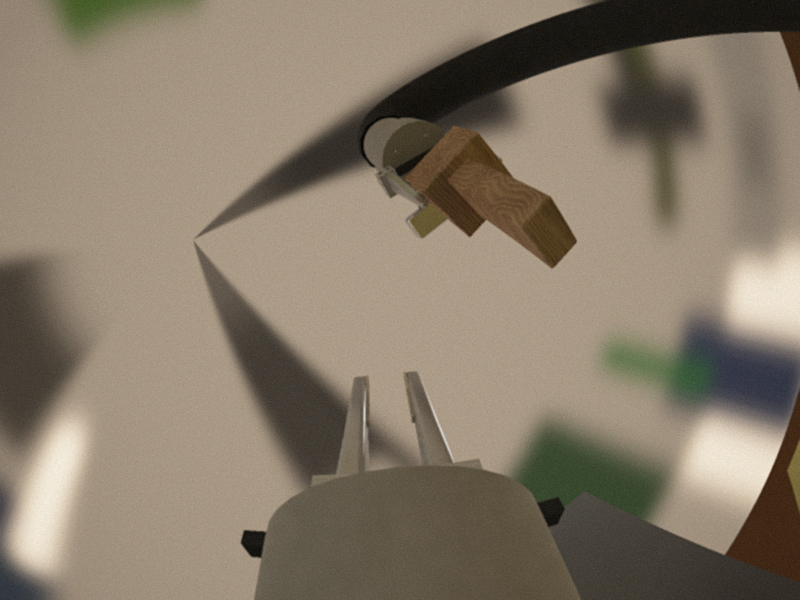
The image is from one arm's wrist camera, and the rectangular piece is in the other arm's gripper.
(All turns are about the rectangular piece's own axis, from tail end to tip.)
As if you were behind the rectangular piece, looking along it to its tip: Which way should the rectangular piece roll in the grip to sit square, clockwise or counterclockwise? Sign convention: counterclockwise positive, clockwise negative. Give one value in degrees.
19
